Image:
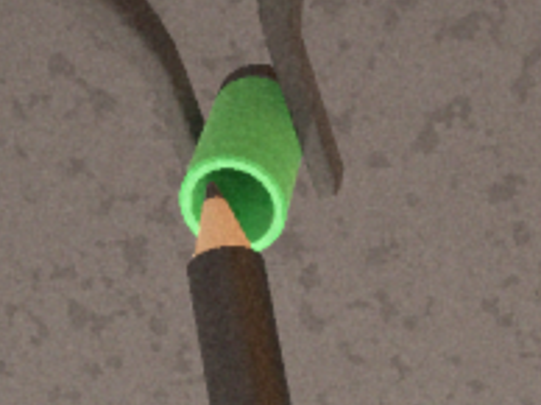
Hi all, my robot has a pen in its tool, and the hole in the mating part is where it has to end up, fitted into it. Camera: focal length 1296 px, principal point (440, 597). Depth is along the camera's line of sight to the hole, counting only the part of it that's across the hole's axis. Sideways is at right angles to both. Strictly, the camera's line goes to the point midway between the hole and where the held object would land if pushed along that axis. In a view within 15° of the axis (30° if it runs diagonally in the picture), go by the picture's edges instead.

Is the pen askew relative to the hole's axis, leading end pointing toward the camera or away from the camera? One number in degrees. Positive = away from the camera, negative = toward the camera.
-24

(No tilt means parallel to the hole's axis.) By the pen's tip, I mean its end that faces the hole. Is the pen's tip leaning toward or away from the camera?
It's leaning toward the camera.
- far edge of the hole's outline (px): (220, 242)

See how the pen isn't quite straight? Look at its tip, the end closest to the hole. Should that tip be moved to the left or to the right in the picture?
Right

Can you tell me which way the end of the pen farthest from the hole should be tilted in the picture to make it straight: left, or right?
Left
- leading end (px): (211, 183)
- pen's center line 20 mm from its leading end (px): (241, 355)

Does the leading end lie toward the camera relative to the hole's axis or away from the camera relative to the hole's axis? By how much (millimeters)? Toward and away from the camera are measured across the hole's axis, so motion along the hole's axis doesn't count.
toward, 6.0 mm
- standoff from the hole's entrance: 7.5 mm
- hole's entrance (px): (232, 207)
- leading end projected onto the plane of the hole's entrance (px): (222, 151)
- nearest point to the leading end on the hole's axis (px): (221, 241)
